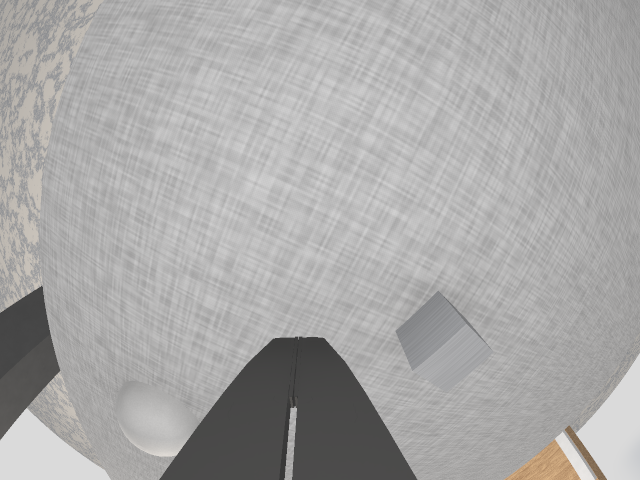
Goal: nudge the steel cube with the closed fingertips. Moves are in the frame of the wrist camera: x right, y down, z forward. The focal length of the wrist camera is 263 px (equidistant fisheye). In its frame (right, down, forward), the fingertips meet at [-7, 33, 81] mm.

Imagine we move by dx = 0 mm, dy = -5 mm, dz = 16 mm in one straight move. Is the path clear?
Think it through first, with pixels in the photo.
Path of the gripper's tip: [299, 342] to [301, 314]
Height above the table: 12 mm to -5 mm
After 12 mm, a finger hits the table at [303, 316].
Answer: No.
